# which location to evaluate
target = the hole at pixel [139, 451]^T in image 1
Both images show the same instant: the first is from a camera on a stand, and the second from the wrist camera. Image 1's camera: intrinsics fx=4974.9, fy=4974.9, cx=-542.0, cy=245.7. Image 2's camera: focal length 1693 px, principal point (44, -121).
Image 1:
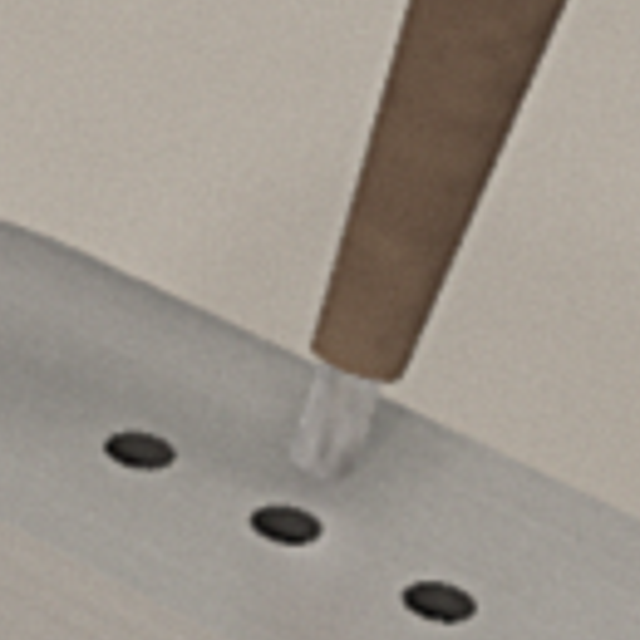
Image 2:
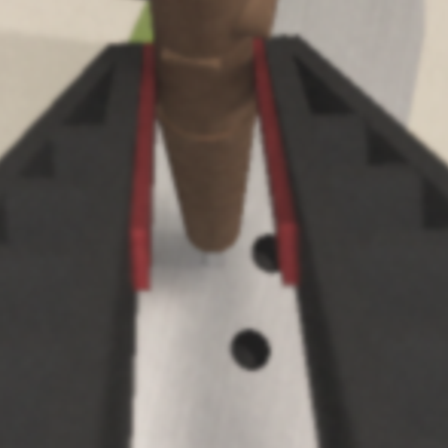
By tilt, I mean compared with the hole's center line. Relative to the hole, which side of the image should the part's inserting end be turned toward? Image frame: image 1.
Right

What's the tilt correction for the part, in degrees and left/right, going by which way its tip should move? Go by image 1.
9° right

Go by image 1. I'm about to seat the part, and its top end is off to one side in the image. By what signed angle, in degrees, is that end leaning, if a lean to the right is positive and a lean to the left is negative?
9°

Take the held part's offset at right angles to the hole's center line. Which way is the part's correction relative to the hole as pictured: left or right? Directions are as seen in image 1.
Left

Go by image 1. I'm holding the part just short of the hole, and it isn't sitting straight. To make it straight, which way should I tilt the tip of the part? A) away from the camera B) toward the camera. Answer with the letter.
A

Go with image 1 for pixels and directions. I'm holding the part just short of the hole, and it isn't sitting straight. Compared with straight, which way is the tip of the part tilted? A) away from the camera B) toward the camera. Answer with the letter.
B

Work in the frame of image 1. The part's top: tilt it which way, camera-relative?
Toward the camera.
